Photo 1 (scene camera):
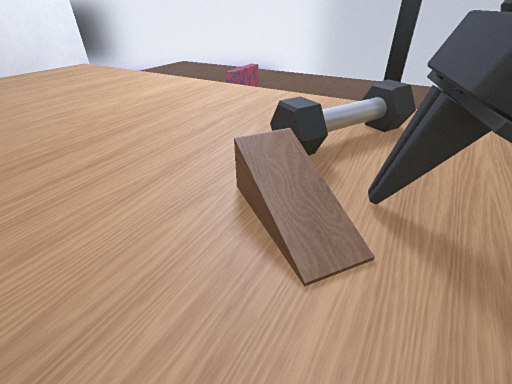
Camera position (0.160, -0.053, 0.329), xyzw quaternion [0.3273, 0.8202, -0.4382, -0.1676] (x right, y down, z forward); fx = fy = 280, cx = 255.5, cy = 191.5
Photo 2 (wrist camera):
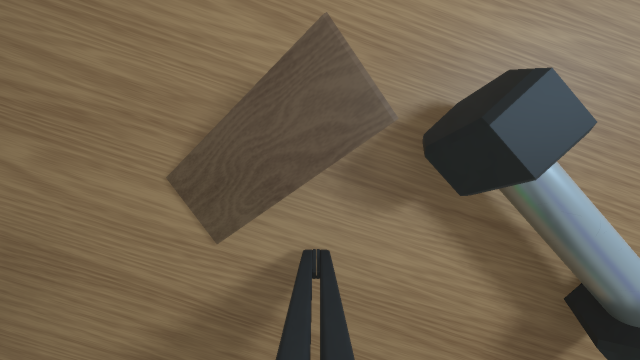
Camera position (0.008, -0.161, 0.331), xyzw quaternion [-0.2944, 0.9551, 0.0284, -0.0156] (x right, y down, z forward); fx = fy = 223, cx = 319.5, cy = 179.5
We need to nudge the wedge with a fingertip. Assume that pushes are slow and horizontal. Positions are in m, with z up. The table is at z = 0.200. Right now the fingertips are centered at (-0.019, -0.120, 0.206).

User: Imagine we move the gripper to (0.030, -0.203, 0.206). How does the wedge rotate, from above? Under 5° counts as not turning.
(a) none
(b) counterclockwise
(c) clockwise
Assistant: b
